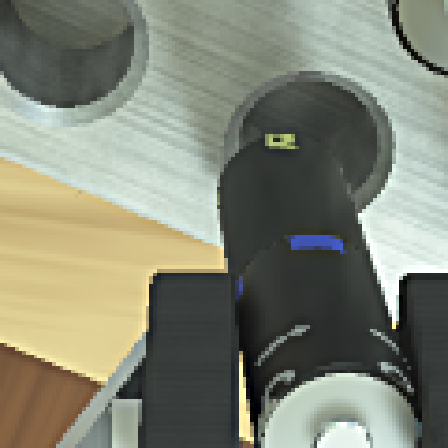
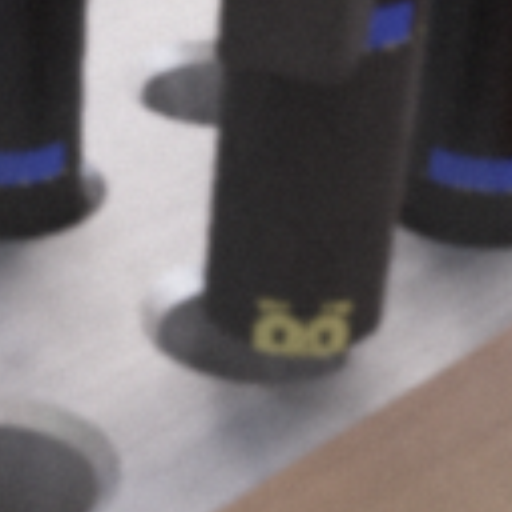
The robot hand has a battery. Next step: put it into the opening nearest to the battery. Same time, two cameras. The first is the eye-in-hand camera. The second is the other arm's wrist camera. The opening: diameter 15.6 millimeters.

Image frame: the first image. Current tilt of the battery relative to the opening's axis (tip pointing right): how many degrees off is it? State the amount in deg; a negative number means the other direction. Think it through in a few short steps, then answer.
Tip at (281, 193)
30 mm back along its center line: (313, 325)
If it were straight, that would be at (291, 327)
The difference has a component of 21.8 px right
At about 10.74 px/mm, that's 21.8 / 10.74 = 2.0 mm
Its rear end leans asin(2.0 / 30) = 4° that way, so its tip points left
=> -4

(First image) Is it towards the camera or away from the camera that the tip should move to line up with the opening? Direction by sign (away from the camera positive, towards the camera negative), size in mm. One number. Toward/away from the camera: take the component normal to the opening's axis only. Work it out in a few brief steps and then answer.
The first image: tip at (281, 193), opening at (308, 152)
The second image: tip at (290, 312), opening at (255, 319)
Let g be the gap along the axis, d the offset away from the first image's camera, and s the offset to the right in the first image
s ≈ -3.4 mm
In the first image it looks 4.1 mm out along the axis: 0.39 g + 0.92 d + 0.02 s = 4.1
In the second image it looks 0.8 mm out along the axis: 0.84 g - 0.06 d + 0.54 s = 0.8
Solving: g = 3.4 mm, d = 3.1 mm
=> -3.1

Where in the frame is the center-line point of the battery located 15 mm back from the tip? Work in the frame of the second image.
(311, 138)

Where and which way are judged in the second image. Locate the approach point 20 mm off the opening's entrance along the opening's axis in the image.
(275, 98)

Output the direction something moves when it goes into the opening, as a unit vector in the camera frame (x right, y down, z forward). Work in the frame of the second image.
[0.01, 0.81, 0.59]

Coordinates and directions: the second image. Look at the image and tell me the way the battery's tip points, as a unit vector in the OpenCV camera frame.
[-0.01, 0.84, 0.54]

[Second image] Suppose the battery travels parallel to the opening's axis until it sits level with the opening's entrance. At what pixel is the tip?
(287, 347)

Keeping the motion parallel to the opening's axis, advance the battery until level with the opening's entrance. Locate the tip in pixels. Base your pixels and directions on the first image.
(280, 181)

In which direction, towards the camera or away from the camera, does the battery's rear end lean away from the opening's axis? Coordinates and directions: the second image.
away

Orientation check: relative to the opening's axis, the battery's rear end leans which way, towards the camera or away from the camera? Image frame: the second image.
away
